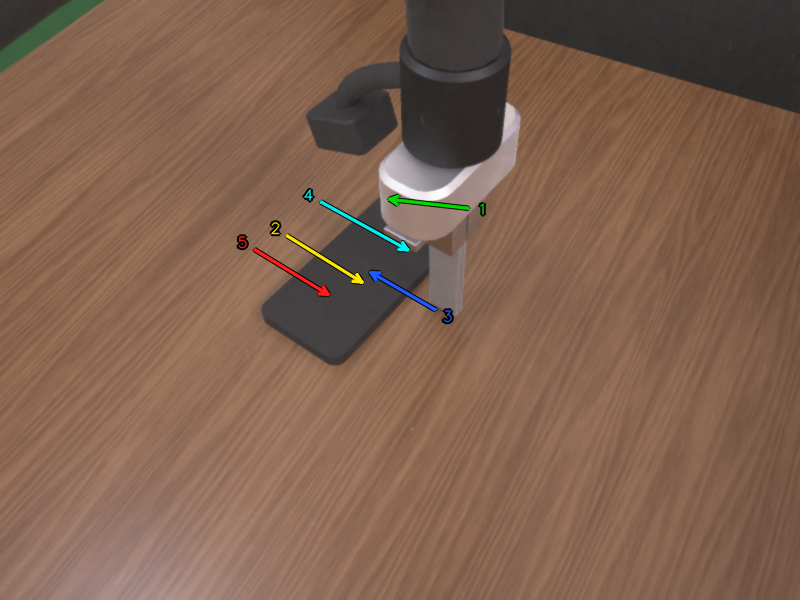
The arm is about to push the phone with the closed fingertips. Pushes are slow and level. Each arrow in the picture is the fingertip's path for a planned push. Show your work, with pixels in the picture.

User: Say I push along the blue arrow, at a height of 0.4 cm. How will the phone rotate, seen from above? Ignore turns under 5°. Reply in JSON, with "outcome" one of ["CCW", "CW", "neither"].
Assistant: Center of mass: [365, 271]
Path: [435, 309] to [371, 272]
Looking along the push, its line passes 0.1 cm right of the center of mass.
That leaves almost no lever to turn it.
Answer: {"outcome": "neither"}
